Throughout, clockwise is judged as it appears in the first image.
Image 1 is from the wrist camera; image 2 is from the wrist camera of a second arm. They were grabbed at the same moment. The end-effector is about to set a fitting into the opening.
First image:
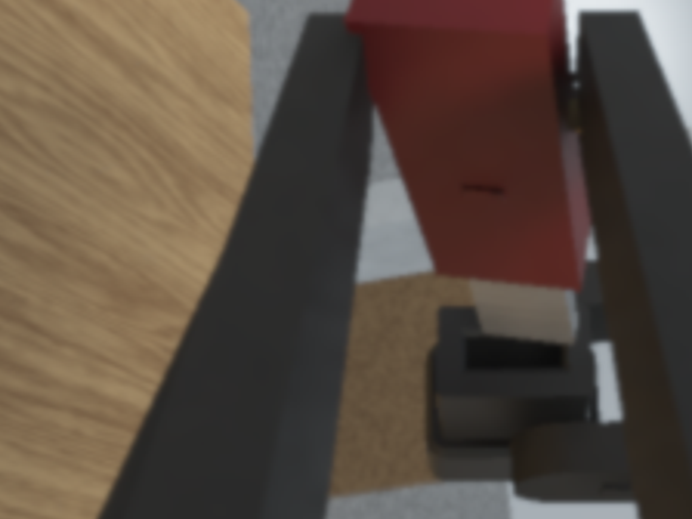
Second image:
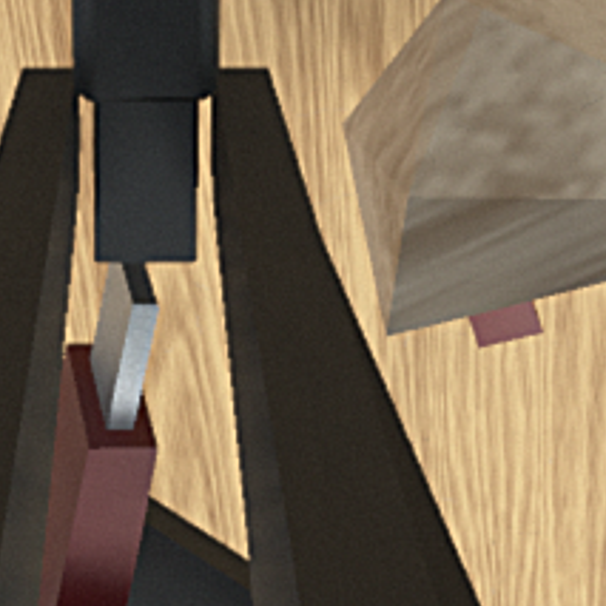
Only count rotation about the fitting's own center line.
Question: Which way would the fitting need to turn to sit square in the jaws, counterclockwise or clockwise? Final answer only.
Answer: Counterclockwise
